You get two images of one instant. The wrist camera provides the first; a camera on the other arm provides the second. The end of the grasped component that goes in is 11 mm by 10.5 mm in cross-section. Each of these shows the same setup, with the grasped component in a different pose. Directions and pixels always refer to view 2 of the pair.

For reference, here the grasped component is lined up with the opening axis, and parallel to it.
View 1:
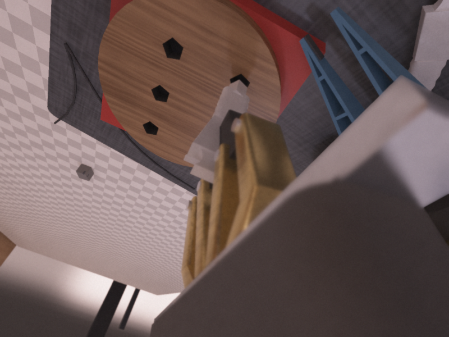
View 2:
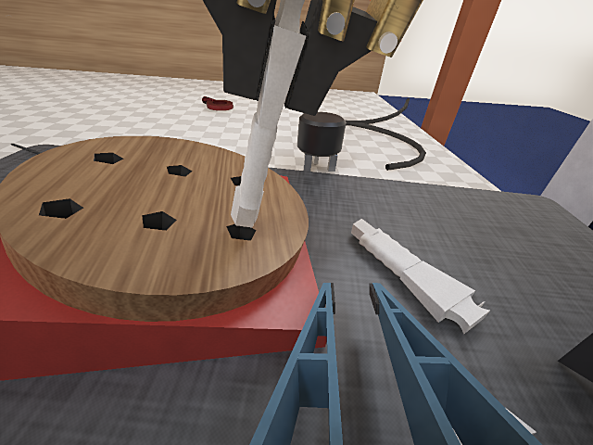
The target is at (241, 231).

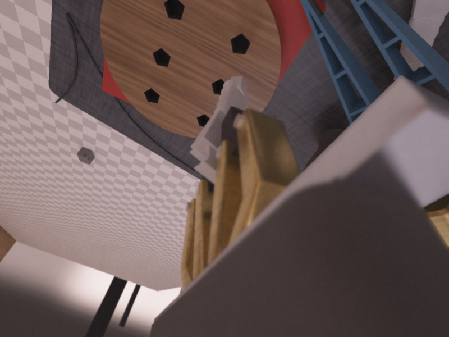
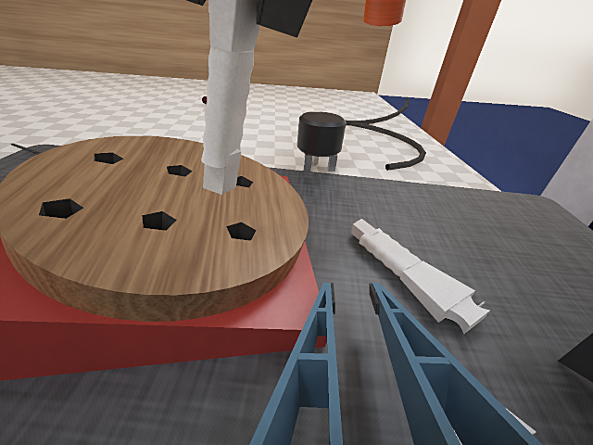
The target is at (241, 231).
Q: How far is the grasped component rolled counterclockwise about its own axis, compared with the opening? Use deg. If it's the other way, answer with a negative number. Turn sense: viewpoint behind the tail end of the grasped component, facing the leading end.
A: -21
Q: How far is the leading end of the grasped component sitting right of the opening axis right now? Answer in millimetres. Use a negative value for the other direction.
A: -11
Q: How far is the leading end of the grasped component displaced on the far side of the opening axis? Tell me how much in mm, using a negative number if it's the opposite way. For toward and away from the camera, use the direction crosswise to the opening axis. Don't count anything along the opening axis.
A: -9

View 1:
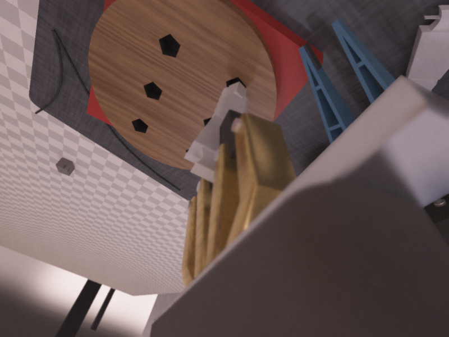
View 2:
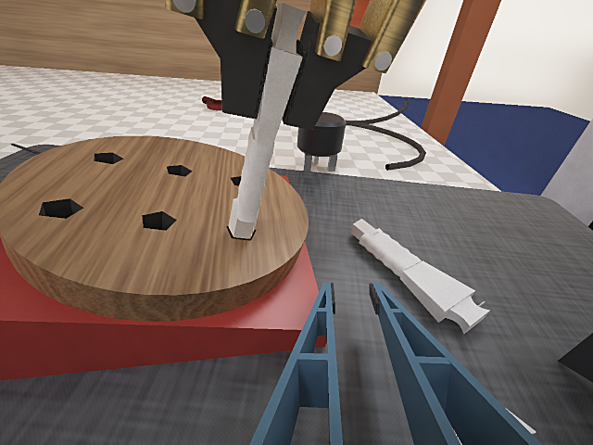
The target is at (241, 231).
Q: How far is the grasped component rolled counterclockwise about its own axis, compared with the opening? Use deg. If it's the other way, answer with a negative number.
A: +2
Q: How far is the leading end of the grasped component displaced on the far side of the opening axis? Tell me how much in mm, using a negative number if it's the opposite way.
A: -2

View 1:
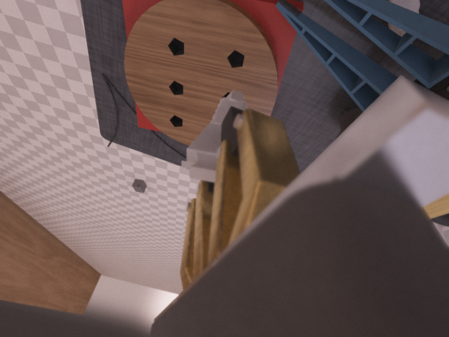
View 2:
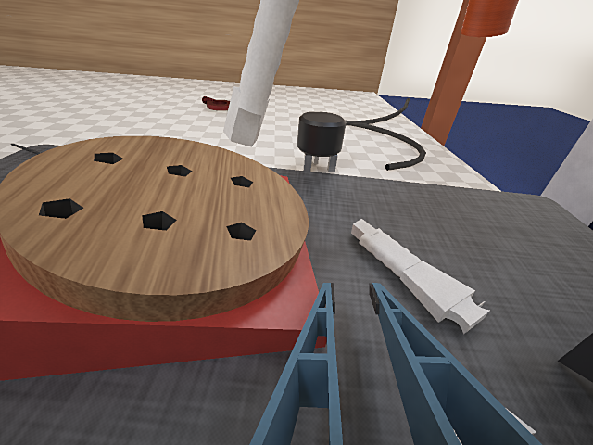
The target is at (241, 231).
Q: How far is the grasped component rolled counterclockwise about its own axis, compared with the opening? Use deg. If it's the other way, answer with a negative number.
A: +3
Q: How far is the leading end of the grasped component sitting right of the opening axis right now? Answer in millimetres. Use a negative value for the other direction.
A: -7
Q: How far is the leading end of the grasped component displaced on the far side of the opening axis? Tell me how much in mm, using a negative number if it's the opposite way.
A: -8

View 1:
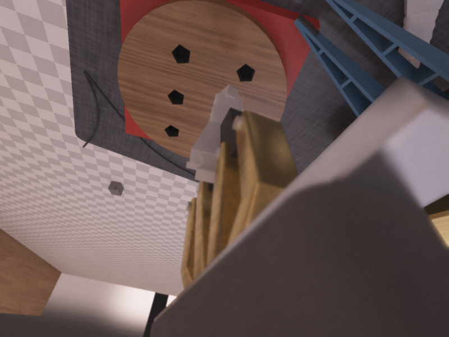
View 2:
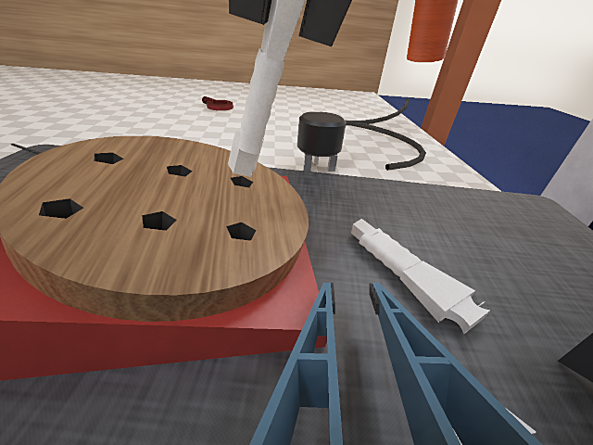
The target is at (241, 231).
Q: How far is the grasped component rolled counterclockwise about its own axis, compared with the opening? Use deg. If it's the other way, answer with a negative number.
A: +2
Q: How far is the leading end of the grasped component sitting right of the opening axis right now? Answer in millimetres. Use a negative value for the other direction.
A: -5
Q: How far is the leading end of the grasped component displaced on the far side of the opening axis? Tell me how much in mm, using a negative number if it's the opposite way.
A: +7

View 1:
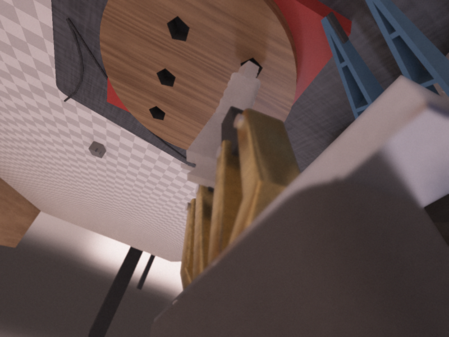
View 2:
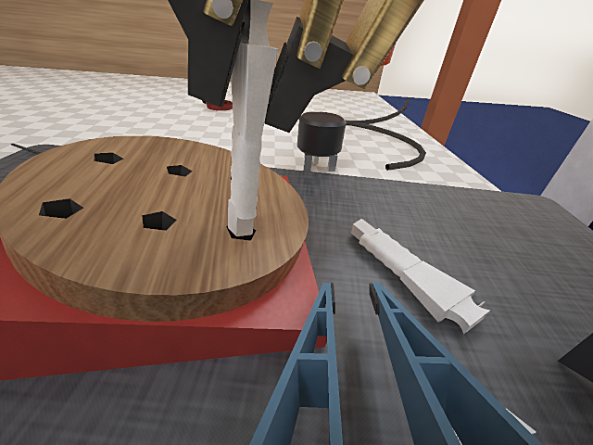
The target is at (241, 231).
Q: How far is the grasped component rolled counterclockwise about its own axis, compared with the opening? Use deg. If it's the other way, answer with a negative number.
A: +14
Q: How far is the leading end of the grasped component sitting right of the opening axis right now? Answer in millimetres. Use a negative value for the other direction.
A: 0
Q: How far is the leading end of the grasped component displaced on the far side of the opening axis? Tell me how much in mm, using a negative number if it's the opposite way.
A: 0
